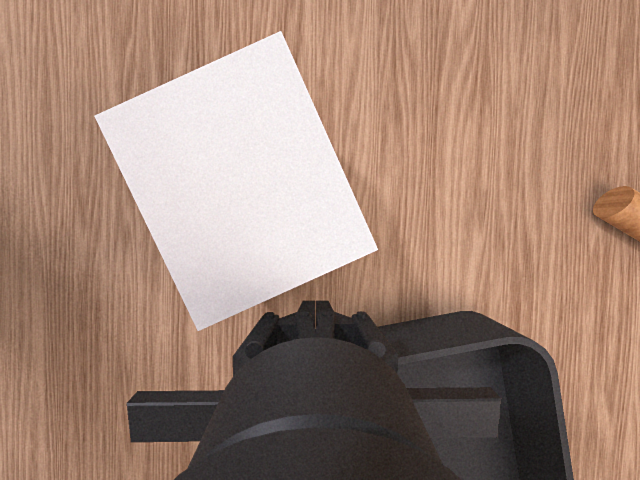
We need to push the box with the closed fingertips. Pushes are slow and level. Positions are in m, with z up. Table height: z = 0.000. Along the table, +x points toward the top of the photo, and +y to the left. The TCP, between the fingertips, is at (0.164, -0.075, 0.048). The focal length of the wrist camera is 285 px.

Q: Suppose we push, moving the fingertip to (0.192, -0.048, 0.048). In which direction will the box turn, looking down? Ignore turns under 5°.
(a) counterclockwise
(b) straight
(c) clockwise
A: c

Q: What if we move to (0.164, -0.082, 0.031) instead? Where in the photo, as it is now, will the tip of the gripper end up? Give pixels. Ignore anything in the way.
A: (328, 310)

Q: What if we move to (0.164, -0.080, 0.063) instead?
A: (327, 329)

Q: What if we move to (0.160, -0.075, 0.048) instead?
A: (315, 327)

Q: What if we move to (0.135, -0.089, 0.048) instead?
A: (341, 373)

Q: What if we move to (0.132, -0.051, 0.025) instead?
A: (277, 359)

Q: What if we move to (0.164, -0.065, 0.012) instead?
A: (300, 302)

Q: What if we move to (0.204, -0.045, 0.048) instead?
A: (259, 245)
